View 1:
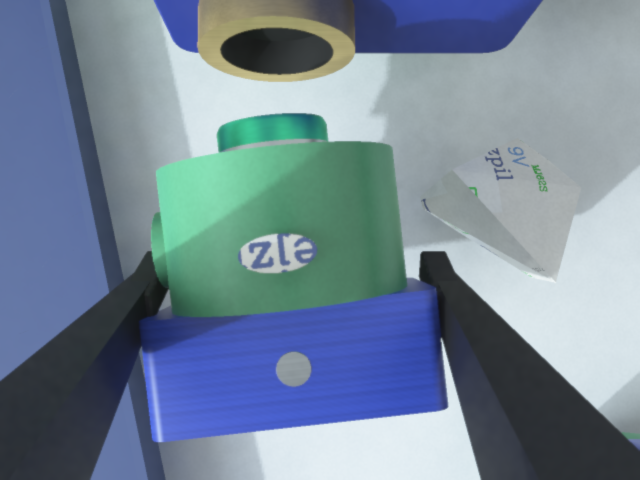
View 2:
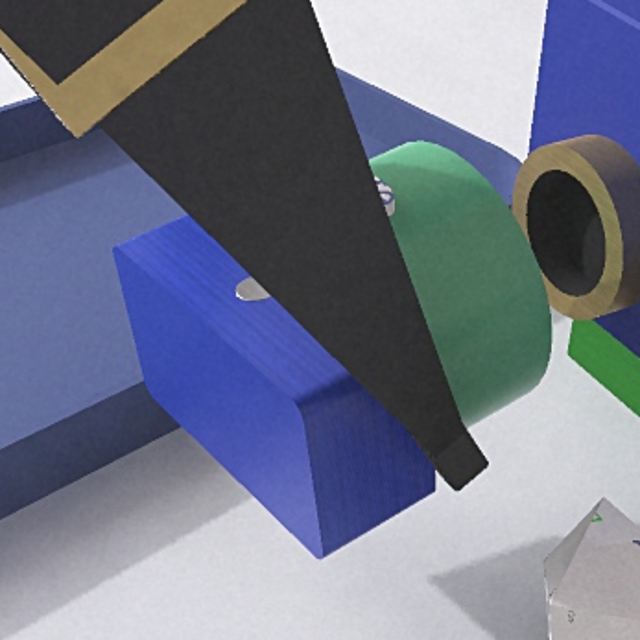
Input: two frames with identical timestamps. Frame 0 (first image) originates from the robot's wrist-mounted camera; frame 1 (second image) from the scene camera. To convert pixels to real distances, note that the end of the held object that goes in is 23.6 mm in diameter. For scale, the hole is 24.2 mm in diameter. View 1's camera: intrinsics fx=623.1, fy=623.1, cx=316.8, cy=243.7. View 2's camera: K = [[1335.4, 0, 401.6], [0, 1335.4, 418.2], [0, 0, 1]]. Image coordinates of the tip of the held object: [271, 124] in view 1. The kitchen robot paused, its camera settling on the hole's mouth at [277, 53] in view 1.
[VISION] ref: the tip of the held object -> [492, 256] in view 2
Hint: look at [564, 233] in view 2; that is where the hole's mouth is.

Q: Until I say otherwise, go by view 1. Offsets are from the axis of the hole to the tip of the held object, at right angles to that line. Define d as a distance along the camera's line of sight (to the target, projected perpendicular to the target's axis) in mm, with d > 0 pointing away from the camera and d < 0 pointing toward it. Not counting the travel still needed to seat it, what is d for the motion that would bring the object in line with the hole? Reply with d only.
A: -1

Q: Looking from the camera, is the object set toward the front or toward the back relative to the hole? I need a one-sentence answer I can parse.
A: It is set toward the back.

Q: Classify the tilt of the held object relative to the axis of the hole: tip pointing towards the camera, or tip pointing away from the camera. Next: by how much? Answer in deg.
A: Towards, 7°

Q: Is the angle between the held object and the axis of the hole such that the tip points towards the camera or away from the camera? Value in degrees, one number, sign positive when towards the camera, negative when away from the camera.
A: +7

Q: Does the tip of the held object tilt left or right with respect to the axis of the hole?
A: Left

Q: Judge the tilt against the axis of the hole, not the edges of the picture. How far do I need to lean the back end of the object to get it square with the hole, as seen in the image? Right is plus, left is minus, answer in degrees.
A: -6°

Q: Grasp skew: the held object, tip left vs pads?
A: Yes

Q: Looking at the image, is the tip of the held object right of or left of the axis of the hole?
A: Left

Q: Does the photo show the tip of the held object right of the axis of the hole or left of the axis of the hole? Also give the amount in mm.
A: Left, 1 mm

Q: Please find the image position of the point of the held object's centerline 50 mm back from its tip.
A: [297, 356]

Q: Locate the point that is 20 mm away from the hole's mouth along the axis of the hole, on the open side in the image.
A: [277, 144]

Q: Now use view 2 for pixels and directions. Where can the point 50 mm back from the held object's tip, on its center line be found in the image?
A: [265, 372]

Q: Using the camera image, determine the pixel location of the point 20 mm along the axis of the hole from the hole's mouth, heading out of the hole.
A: [476, 259]

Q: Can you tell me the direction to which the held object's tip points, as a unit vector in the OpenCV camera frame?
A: [0.79, -0.44, 0.43]

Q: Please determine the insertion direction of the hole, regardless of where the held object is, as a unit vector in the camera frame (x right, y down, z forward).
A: [0.85, -0.29, 0.44]

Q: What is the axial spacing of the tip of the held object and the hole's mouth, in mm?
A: 15 mm

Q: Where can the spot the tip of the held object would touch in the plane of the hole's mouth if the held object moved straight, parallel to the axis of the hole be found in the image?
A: [559, 236]

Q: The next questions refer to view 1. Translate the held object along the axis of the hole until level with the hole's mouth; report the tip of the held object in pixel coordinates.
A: [271, 55]

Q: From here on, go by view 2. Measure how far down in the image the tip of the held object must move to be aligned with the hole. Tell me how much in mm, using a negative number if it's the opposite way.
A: 0

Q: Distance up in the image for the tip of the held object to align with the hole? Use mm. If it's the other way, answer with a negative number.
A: 0

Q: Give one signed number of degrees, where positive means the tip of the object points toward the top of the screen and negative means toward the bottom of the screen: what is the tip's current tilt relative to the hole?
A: 9
